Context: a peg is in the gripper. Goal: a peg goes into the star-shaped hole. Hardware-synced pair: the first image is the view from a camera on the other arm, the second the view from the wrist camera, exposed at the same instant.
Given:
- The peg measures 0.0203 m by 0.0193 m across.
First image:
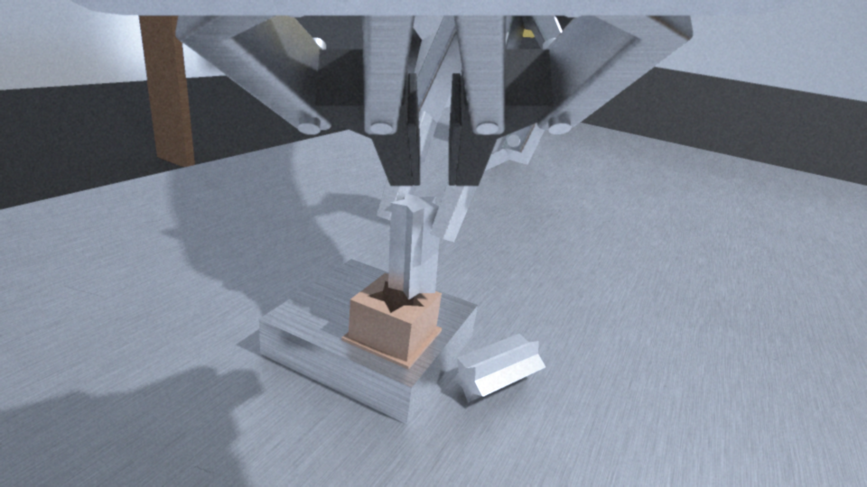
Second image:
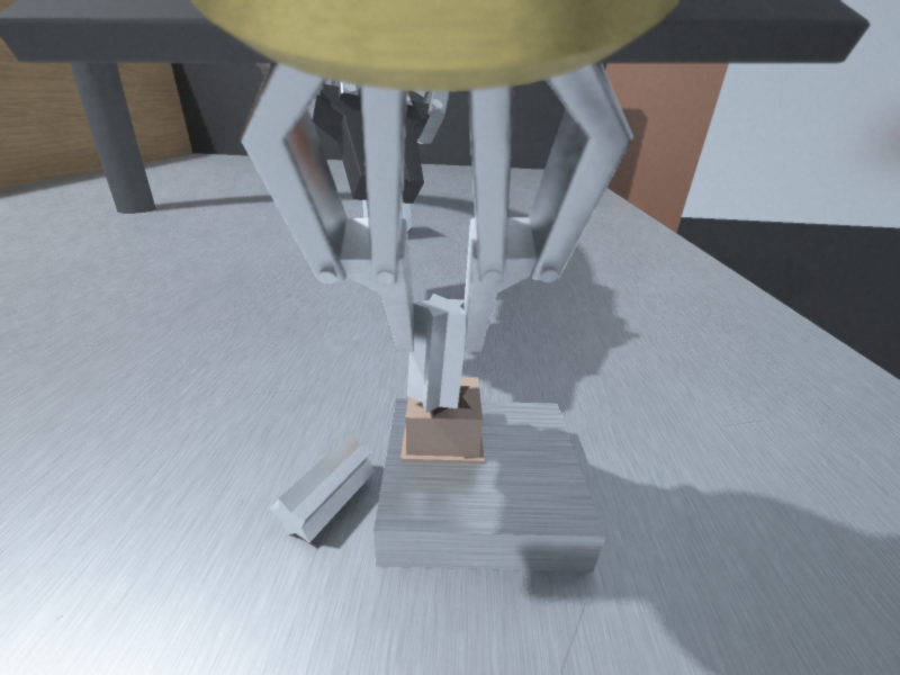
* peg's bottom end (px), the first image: (412, 286)
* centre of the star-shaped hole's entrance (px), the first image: (397, 296)
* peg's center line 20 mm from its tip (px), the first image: (415, 245)
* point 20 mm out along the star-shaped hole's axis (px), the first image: (401, 255)
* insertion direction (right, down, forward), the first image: [-0.12, 0.89, 0.45]
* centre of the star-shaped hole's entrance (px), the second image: (444, 396)
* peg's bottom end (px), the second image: (434, 397)
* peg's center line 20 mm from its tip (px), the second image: (438, 352)
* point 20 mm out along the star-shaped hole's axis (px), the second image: (446, 354)
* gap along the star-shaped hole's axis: 3.7 mm
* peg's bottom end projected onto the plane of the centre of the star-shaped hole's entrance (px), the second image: (434, 404)
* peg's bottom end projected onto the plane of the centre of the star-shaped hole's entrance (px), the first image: (412, 293)

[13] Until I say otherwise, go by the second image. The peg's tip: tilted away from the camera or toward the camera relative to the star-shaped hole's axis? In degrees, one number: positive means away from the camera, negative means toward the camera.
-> -2

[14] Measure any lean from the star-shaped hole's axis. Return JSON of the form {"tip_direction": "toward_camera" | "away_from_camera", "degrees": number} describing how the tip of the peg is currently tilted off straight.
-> {"tip_direction": "toward_camera", "degrees": 2}

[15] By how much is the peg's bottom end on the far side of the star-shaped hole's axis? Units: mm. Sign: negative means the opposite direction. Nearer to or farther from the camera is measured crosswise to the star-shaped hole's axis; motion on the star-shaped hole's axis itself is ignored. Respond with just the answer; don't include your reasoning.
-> -5.9

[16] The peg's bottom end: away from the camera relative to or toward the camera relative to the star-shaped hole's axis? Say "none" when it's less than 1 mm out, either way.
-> toward

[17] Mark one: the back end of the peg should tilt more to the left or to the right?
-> left

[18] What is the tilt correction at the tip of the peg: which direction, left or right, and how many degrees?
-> Right, 3°

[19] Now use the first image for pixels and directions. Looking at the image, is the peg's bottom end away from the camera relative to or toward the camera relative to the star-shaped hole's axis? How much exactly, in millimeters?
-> 3.6 mm away

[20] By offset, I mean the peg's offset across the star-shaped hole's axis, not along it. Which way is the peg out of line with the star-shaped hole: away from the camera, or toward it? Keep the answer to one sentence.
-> It is out of line away from the camera.
